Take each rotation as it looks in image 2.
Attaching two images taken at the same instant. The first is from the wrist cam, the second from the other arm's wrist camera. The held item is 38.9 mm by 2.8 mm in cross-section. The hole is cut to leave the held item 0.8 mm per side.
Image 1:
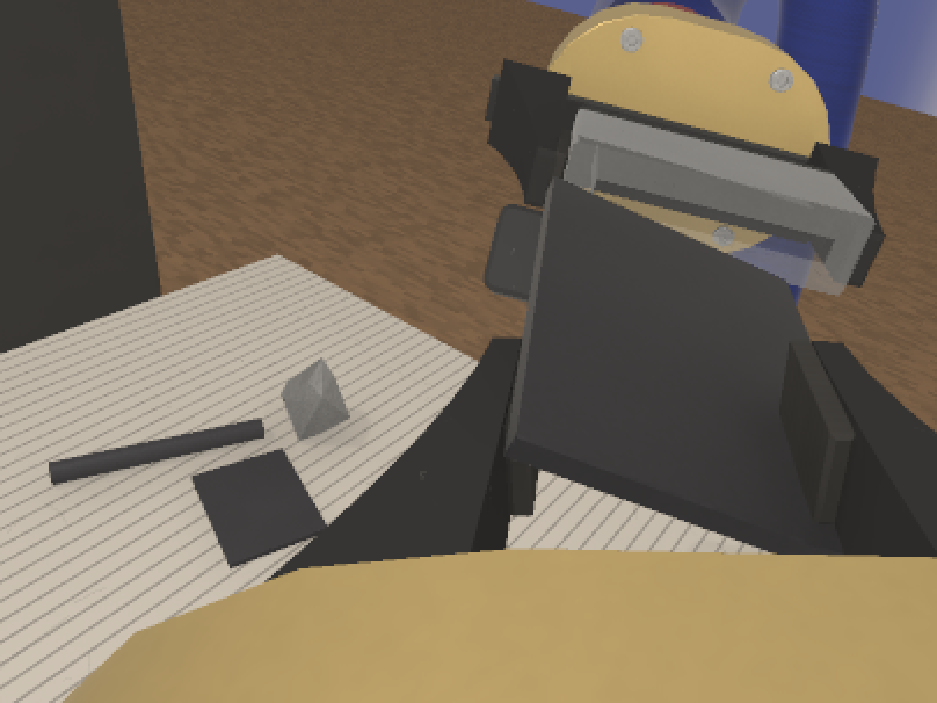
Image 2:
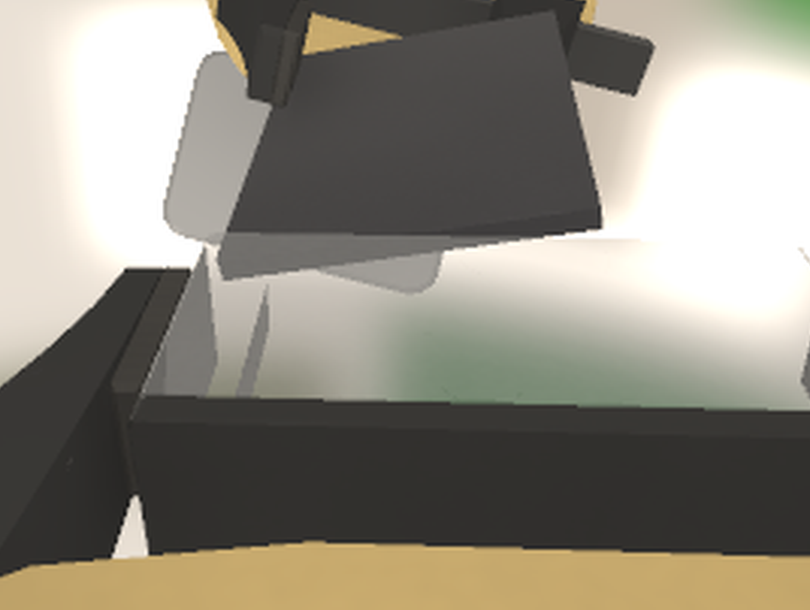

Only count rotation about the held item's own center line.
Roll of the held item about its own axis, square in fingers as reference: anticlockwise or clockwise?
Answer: anticlockwise
